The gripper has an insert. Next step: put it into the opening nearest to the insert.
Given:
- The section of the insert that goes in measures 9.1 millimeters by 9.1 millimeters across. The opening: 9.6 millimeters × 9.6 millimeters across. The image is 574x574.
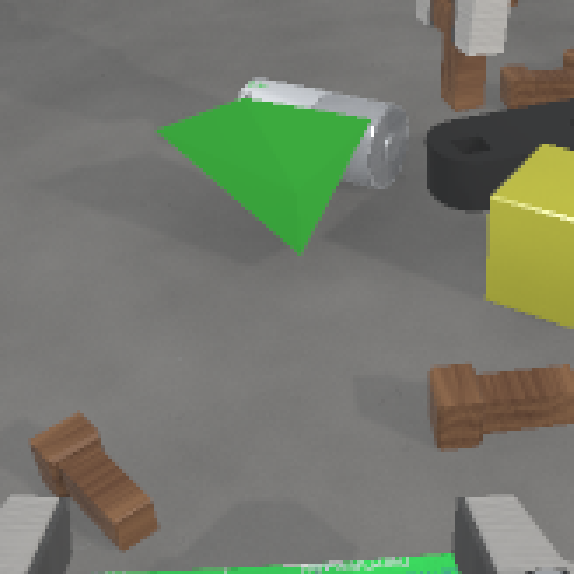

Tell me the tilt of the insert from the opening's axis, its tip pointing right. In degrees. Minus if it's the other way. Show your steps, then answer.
Tip at (463, 102)
10 mm back along its center line: (463, 70)
If it were straight, that would be at (463, 70)
The difference has a component of 0.7 px right
At about 3.61 px/mm, that's 0.7 / 3.61 = 0.2 mm
Its upper end leans asin(0.2 / 10) = 1° that way, so its tip points left
Answer: -1
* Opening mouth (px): (471, 144)
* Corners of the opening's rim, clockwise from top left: (449, 140), (478, 135), (493, 148), (463, 154)
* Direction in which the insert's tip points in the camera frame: [0.09, 0.76, 0.64]
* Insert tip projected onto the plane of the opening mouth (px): (462, 151)
